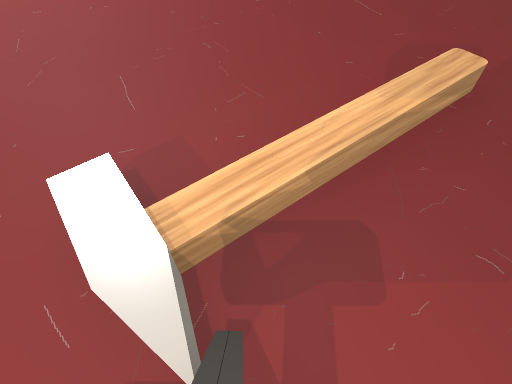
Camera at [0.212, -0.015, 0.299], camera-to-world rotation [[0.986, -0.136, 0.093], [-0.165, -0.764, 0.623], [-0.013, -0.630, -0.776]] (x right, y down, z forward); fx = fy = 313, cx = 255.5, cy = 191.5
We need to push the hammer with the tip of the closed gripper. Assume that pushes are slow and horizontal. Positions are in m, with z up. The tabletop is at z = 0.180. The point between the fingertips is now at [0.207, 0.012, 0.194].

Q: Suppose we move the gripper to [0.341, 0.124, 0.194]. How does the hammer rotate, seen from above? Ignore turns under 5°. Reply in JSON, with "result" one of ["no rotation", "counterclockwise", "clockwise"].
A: {"result": "no rotation"}

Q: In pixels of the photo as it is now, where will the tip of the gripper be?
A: [439, 91]
